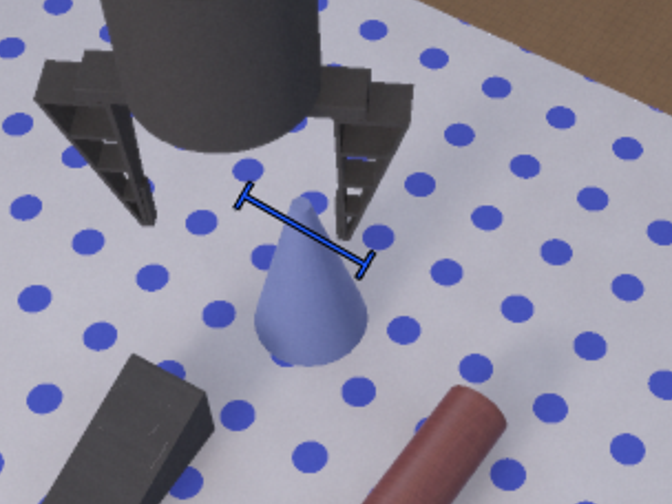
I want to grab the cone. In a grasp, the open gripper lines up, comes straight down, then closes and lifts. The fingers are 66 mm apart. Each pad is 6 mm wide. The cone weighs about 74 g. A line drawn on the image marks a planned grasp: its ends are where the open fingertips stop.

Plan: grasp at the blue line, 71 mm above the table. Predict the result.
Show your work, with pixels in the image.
Open fingertips: [243, 195] and [365, 265]
Way in: clear.
The fingers overlap it by 17 mm from their tips.
Width at the pads: 16 mm
Once gripped, the pads press on it about 15° from head-on.
Weight: about 74 g
Center of mass: [308, 287], 0 mm horizontally from the middle of where it's gripped
The pads can hold that.
Answer: It's held firmly, and lifts cleanly.
